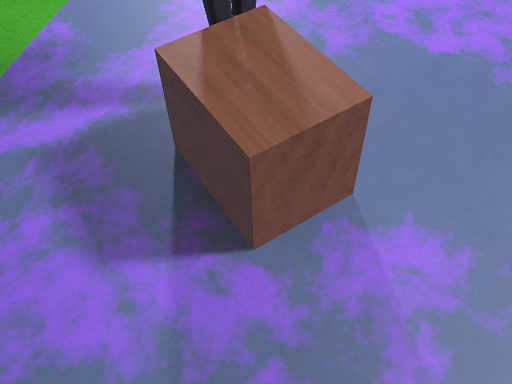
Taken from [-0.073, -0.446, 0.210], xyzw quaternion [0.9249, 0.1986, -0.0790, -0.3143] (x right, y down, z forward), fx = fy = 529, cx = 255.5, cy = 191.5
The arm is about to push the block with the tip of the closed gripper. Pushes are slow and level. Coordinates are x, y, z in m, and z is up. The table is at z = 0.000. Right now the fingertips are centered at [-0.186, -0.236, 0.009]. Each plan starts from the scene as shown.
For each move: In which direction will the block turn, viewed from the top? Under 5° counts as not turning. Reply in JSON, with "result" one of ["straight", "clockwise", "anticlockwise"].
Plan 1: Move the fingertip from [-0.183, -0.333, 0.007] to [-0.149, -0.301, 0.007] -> {"result": "anticlockwise"}
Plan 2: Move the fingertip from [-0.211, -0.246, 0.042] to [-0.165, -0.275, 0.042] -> {"result": "straight"}
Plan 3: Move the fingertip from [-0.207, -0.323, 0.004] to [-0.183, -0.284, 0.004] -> {"result": "clockwise"}
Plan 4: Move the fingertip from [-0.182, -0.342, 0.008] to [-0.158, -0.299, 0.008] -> {"result": "straight"}
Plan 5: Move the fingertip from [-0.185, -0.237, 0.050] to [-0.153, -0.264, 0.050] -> {"result": "clockwise"}
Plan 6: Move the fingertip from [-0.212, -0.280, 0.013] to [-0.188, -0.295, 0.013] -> {"result": "anticlockwise"}
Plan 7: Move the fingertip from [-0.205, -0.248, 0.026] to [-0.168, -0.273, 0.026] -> {"result": "straight"}
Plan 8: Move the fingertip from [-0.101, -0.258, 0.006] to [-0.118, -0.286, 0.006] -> {"result": "clockwise"}
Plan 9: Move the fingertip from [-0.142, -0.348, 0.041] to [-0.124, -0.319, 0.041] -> {"result": "anticlockwise"}
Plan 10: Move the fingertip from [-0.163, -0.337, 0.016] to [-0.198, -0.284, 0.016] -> {"result": "clockwise"}
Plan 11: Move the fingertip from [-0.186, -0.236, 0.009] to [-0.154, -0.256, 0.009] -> {"result": "clockwise"}
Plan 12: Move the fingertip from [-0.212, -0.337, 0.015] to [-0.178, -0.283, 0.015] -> {"result": "clockwise"}
